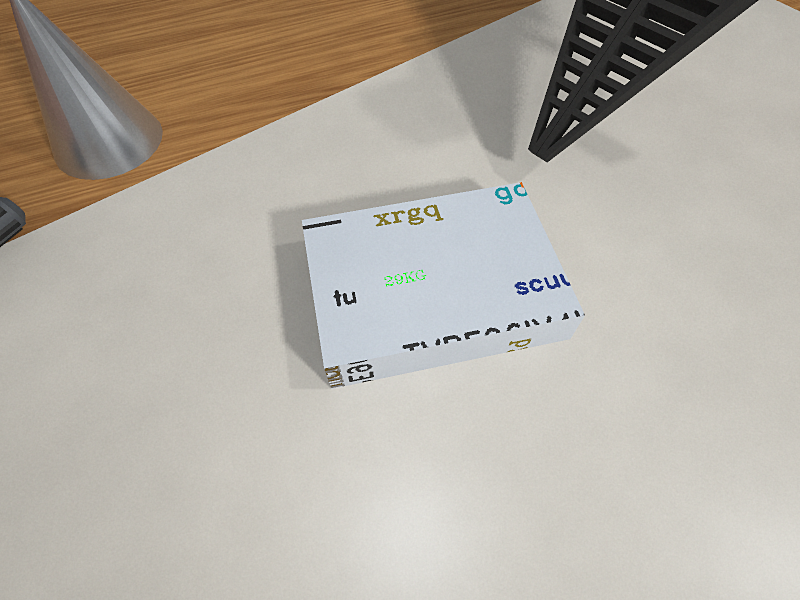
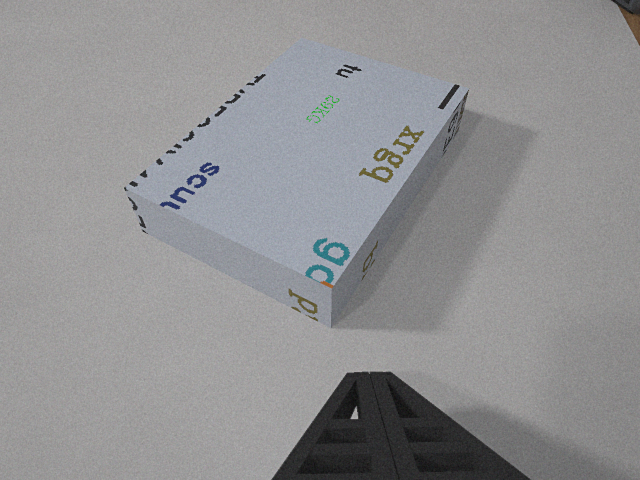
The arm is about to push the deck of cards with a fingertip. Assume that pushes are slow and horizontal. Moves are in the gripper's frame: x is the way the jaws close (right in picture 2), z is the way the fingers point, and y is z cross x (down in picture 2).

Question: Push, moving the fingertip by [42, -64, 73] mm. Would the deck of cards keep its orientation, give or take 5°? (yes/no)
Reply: yes

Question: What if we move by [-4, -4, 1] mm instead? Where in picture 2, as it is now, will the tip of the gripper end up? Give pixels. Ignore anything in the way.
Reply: [351, 361]
